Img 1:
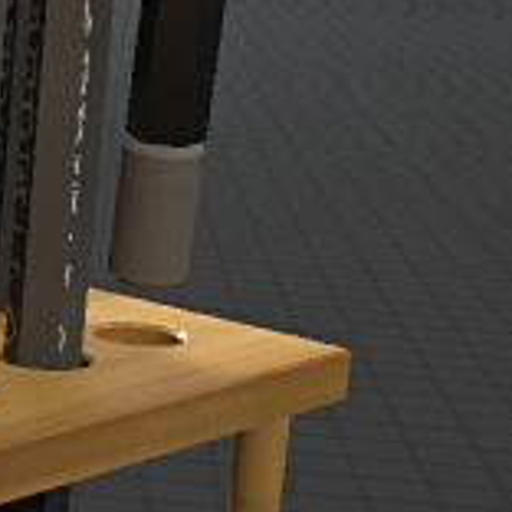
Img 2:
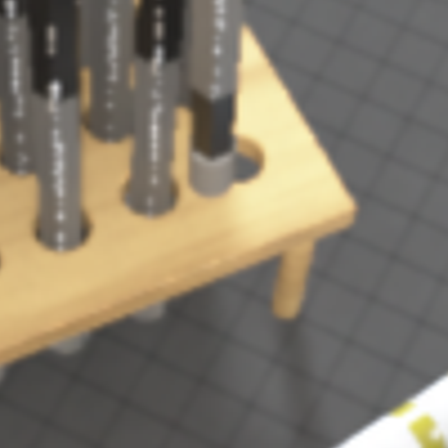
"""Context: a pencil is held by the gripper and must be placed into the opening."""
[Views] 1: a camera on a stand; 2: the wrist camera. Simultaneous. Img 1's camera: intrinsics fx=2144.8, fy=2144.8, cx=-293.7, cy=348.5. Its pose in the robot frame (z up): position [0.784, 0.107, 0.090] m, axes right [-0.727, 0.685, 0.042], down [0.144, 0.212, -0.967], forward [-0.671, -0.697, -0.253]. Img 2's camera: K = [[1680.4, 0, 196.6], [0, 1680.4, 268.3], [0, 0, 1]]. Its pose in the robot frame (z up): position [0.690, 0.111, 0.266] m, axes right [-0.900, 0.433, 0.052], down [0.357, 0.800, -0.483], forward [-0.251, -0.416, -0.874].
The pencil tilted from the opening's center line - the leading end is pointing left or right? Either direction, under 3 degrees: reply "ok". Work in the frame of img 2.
ok

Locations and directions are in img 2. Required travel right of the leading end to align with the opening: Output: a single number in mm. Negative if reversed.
+3.7

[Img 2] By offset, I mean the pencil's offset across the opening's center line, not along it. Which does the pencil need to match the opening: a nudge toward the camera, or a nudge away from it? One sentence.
It needs a nudge away from the camera.

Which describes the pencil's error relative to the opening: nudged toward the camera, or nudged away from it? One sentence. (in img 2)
It's nudged toward the camera.

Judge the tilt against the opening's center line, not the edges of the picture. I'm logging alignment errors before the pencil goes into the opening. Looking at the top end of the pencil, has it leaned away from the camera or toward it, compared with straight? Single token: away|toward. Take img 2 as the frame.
toward
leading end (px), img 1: [145, 280]
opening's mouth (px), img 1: [138, 334]
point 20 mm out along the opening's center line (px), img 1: [157, 134]
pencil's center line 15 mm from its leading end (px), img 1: [166, 127]
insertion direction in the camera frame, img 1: [-0.04, 0.97, 0.25]
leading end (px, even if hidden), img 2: [210, 178]
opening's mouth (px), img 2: [237, 158]
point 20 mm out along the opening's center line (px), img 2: [246, 86]
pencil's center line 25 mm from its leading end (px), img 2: [214, 106]
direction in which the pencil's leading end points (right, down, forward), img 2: [-0.01, 0.36, 0.93]
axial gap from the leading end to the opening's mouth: 7.6 mm
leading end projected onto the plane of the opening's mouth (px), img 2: [208, 204]
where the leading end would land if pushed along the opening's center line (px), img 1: [138, 358]

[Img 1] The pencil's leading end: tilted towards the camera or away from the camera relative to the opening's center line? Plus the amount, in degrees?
8 degrees away

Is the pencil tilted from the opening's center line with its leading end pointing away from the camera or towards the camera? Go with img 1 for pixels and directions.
away
